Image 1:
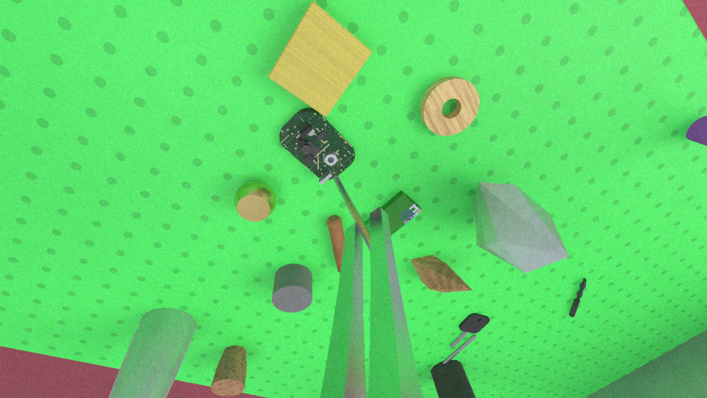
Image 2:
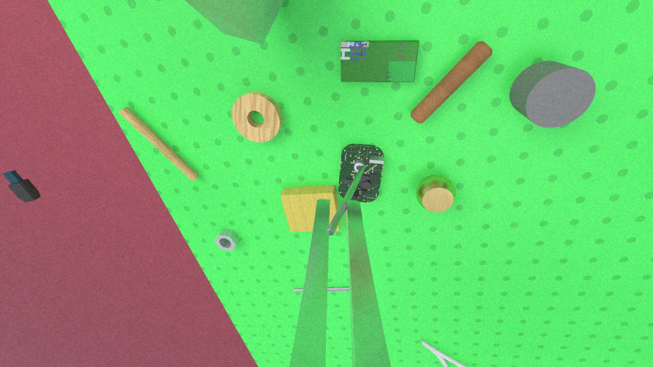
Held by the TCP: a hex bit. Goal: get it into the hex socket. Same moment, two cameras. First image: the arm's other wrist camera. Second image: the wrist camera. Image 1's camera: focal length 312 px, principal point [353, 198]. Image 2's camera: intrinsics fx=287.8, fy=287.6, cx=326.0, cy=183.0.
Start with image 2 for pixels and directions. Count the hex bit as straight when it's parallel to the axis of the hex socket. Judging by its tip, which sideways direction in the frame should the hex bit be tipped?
Left

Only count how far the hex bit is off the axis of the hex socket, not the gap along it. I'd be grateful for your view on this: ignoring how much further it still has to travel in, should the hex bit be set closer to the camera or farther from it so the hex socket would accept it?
farther

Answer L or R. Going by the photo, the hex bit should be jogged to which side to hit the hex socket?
L

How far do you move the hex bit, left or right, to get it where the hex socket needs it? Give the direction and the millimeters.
2.8 mm left

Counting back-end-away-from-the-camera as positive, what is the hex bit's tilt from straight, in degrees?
-4 degrees

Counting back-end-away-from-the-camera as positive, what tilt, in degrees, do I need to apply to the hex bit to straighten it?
4 degrees

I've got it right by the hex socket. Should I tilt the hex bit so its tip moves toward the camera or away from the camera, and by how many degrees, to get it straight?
Tip toward the camera, 4°
